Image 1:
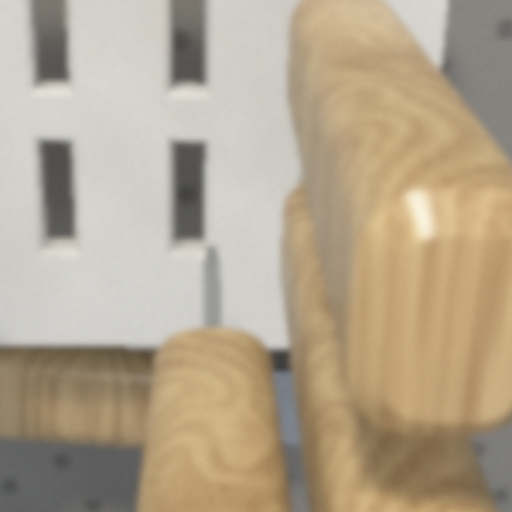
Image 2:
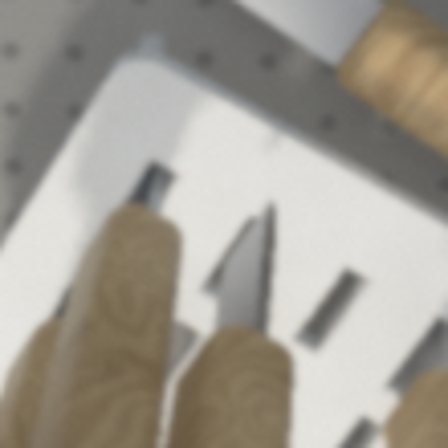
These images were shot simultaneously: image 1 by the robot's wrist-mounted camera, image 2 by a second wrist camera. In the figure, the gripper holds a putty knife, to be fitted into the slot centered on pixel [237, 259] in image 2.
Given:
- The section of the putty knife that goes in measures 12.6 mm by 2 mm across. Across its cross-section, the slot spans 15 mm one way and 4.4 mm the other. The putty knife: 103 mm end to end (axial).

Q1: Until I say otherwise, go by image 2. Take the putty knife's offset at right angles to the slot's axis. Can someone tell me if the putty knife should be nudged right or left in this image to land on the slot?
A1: It should be nudged left.
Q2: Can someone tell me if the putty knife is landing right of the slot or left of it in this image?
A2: It's landing right of it.
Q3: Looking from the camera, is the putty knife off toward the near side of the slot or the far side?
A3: Near side
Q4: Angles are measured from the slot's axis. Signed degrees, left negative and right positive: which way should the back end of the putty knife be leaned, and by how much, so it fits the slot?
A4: +3°
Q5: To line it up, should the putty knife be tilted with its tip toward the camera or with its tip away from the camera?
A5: Tilt it 4° with its tip away from the camera.
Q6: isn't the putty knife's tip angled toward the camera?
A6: yes
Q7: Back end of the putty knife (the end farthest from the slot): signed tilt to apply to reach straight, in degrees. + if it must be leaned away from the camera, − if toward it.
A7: -4°
